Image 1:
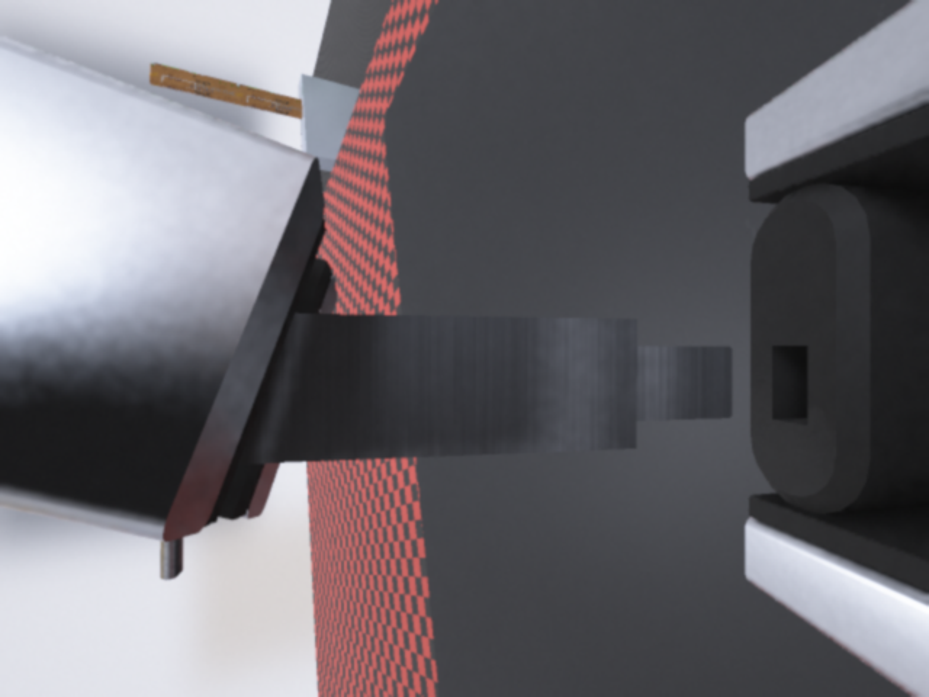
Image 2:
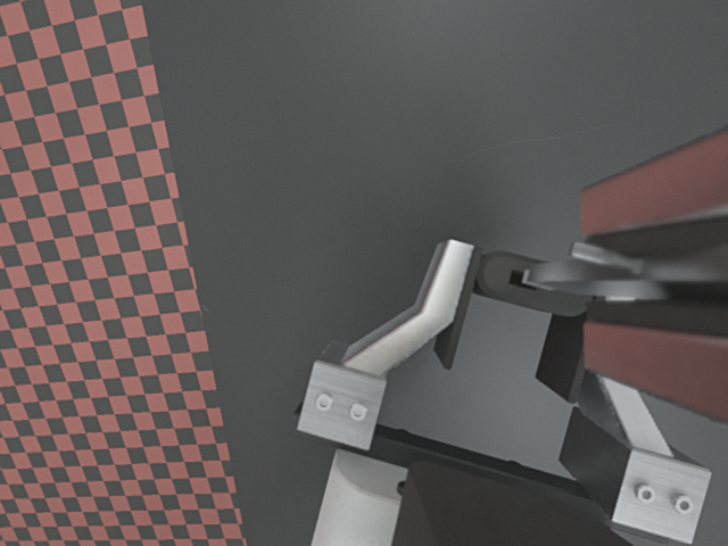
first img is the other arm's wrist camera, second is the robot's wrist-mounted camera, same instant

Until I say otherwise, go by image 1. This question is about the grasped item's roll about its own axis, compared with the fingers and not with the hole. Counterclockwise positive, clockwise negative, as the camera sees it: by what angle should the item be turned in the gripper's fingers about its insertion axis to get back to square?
15°
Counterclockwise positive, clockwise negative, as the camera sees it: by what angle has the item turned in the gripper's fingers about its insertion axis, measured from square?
-15°
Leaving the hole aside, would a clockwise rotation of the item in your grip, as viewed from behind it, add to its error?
Yes
